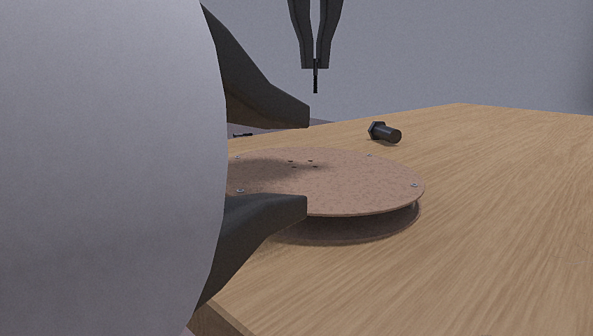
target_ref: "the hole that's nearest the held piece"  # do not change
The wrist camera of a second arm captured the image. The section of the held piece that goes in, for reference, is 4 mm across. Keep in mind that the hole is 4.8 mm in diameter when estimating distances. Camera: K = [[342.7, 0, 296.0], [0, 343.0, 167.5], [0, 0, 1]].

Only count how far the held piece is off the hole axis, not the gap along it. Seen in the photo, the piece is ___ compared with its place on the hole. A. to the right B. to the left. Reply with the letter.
A

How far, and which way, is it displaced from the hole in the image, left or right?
1.4 mm right
